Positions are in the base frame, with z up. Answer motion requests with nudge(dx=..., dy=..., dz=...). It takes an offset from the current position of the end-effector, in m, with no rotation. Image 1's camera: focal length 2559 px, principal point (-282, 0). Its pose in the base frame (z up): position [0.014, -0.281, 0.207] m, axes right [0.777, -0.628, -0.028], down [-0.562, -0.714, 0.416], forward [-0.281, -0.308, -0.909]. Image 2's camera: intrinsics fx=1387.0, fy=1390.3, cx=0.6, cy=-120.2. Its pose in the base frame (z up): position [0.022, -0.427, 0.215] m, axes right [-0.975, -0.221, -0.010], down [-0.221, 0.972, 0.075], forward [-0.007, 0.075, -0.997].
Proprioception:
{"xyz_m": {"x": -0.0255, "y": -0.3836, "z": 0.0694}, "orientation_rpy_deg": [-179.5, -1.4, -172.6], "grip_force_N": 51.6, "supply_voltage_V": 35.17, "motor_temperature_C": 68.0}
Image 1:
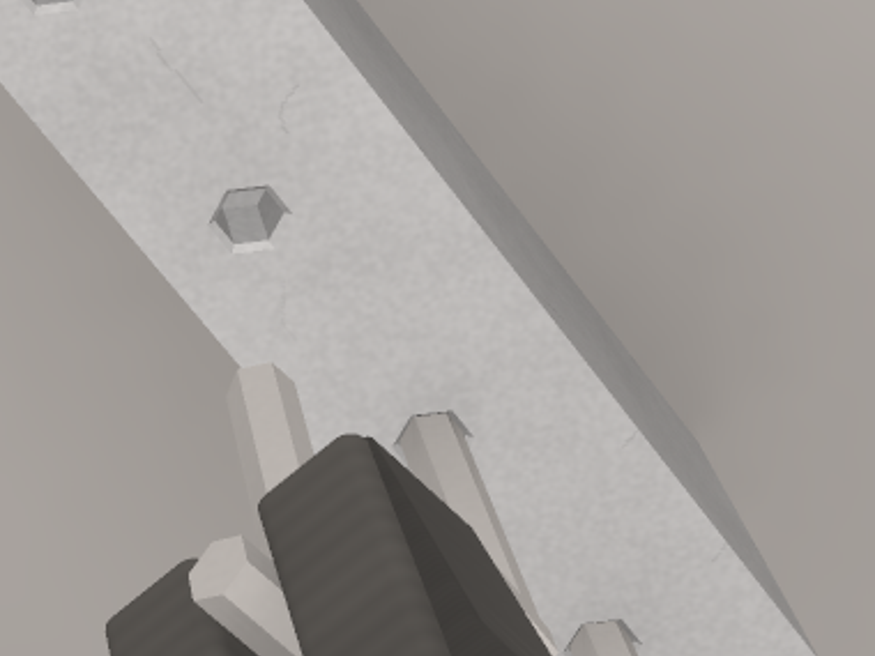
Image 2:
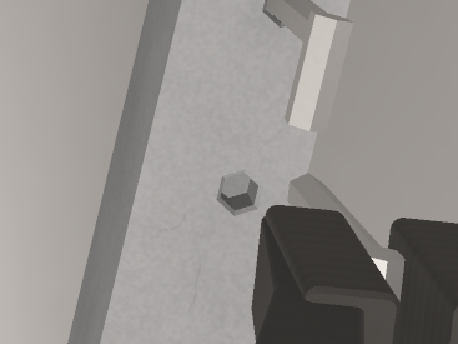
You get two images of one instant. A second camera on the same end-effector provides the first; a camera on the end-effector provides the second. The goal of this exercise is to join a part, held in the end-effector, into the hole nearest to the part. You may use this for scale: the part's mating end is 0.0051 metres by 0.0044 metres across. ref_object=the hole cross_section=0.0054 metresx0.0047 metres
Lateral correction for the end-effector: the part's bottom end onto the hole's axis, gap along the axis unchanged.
nudge(dx=0.0051, dy=0.0051, dz=0.0000)
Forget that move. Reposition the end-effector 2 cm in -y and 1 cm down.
nudge(dx=0.0000, dy=-0.0200, dz=-0.0100)
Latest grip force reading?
51.6 N
